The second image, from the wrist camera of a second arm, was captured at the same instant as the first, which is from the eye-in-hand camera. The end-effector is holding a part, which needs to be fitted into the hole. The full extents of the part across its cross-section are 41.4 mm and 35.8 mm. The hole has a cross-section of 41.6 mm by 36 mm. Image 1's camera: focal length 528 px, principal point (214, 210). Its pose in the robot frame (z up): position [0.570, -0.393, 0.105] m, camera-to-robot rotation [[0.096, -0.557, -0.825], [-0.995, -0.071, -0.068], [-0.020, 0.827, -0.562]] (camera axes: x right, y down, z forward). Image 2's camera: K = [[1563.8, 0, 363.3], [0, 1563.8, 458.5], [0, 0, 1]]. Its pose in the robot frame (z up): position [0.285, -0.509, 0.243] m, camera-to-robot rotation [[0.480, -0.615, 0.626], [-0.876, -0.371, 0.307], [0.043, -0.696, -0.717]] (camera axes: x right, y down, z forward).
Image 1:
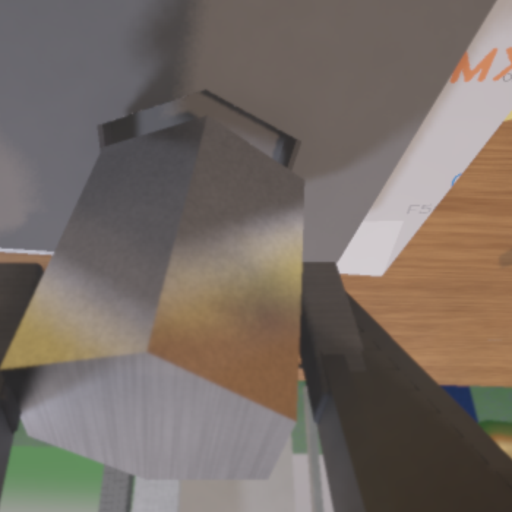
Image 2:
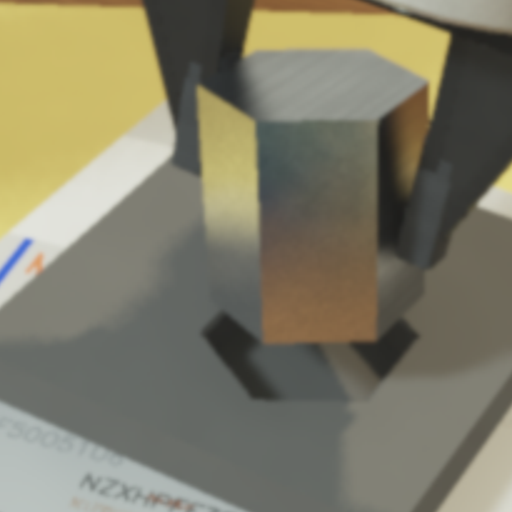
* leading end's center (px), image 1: (199, 204)
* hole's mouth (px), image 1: (196, 170)
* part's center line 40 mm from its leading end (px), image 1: (151, 410)
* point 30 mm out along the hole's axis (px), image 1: (189, 310)
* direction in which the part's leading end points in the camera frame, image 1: [0.14, -0.70, 0.70]
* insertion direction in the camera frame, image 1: [0.02, -0.83, 0.56]
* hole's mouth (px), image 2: (310, 334)
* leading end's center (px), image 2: (317, 296)
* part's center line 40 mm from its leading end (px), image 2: (314, 97)
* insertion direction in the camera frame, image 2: [-0.04, 0.70, 0.72]
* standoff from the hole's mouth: 0.0092 m
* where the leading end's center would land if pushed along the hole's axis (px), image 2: (316, 332)
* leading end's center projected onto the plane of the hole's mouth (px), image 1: (200, 166)
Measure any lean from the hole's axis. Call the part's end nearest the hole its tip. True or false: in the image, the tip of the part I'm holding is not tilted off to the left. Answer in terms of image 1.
True
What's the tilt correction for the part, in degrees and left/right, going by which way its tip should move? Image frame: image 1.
8° left
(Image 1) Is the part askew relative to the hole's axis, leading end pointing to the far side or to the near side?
far side
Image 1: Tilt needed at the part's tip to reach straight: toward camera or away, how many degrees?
Toward, 10°
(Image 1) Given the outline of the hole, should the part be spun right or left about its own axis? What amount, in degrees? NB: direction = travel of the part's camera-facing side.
right, 1°
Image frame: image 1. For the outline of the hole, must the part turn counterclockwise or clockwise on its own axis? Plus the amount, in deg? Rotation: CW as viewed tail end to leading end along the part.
clockwise, 1°
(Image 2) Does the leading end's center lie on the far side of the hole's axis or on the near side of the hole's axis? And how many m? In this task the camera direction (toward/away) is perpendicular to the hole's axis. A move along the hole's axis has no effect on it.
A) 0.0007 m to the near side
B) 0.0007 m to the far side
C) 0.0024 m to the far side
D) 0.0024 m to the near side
B
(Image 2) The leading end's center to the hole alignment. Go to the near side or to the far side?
near side
